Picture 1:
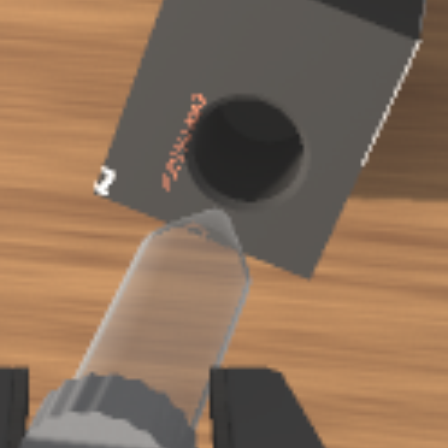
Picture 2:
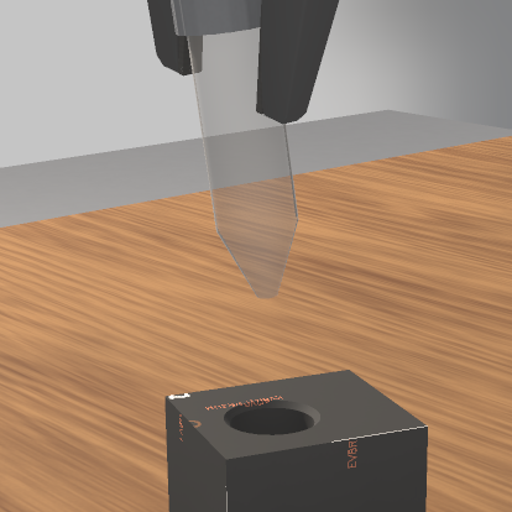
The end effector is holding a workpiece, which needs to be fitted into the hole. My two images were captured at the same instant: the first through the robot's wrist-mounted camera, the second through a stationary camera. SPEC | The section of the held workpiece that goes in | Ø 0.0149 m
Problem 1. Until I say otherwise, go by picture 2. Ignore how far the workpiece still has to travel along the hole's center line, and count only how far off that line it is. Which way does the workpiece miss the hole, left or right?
left
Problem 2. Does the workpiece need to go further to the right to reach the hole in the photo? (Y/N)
Y
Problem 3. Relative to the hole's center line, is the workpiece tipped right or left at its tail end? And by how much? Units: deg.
7 deg left
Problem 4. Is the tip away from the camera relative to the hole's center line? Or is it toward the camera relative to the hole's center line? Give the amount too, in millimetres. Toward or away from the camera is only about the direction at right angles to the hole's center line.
1 mm away
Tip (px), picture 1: (215, 220)
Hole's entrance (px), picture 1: (246, 154)
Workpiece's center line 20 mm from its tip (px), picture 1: (179, 302)
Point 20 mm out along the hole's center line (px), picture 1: (226, 211)
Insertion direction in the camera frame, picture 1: [0.20, -0.50, 0.84]
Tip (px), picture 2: (267, 295)
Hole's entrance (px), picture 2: (272, 417)
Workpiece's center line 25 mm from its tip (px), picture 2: (248, 161)
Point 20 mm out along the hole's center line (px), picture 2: (270, 314)
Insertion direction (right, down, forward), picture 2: [0.01, 0.95, 0.32]
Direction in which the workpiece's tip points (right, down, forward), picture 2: [0.13, 0.94, 0.33]
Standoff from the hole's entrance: 23 mm
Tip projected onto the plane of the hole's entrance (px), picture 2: (268, 415)
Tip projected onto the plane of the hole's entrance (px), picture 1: (240, 153)
